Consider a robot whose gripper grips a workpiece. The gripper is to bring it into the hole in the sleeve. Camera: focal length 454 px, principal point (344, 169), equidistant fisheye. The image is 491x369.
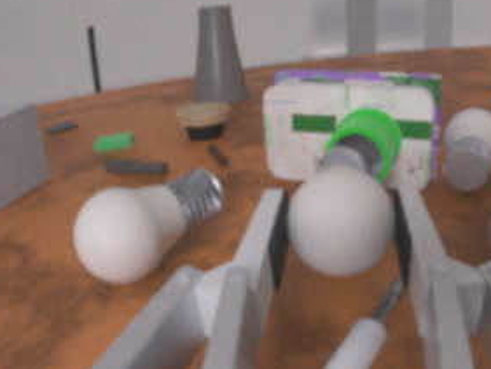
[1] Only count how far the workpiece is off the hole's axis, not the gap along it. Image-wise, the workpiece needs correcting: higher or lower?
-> Higher
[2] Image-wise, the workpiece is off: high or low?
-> Low
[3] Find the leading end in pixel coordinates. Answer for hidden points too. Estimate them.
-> (342, 170)
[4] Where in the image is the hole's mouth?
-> (356, 159)
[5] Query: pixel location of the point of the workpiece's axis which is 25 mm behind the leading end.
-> (341, 191)
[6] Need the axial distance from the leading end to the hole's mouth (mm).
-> 7.6
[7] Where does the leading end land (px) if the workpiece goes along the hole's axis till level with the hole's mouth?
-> (346, 164)
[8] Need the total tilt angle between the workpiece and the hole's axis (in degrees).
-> 14
